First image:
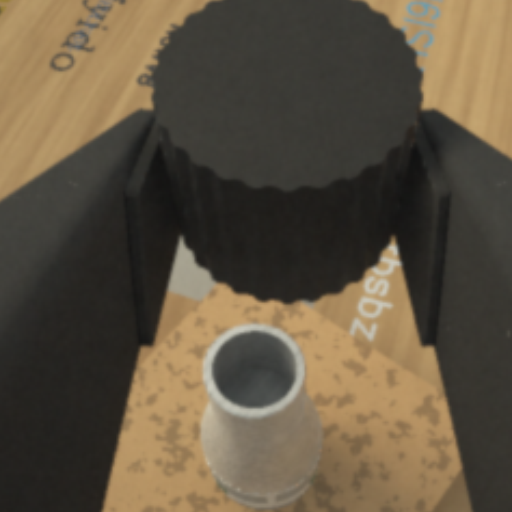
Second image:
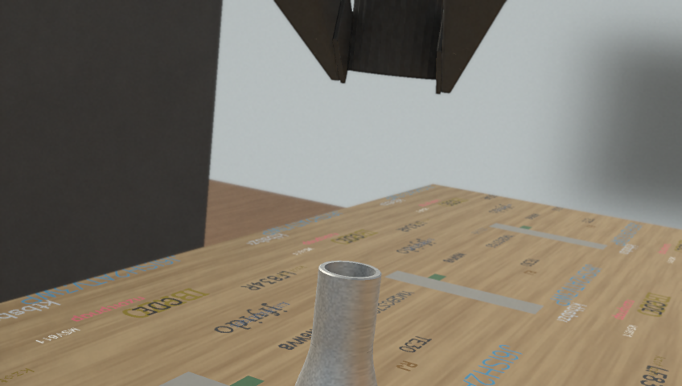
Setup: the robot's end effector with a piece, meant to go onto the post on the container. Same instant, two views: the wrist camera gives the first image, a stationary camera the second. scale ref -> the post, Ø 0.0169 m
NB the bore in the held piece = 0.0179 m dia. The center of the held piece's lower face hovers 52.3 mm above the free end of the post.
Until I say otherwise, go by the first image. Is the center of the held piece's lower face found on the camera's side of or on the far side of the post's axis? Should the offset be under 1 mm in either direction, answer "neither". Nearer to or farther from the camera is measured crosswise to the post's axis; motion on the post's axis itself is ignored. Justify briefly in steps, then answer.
The first image: leading end at (287,204), post at (254,369)
The second image: leading end at (392,74), post at (350,269)
Let g be the gap along the axis, d the offset away from the first image's camera, and s the offset to the right in the first image
s ≈ 5.3 mm
In the first image it looks 17.0 mm out along the axis: 0.34 g + 0.94 d - 0.06 s = 17.0
In the second image it looks 50.1 mm out along the axis: 0.96 g + 0.27 d - 0.02 s = 50.1
Solving: g = 52.5 mm, d = -0.5 mm
Answer: neither

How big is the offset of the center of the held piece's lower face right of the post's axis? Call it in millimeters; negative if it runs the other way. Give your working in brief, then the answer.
Leading end at (287,204), post at (254,369)
Gap along the axis ≈ 52.3 mm
Pushed straight on, it lands at (287,371)
Its miss has a component of 32.8 px right
Scale that way ≈ 6.18 px/mm
Offset = 32.8 / 6.18 = 5.3 mm
Answer: 5.3
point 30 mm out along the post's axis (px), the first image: (246,291)
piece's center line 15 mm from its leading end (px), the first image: (287,117)
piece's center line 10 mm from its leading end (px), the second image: (397,34)
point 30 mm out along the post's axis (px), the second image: (362,158)
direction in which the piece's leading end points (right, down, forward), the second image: [-0.10, 0.98, 0.18]
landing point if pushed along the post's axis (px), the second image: (369,272)

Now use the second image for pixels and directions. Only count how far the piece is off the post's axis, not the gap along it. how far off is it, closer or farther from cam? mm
closer, 1.0 mm

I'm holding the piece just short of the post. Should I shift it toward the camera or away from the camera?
I should shift it away from the camera.
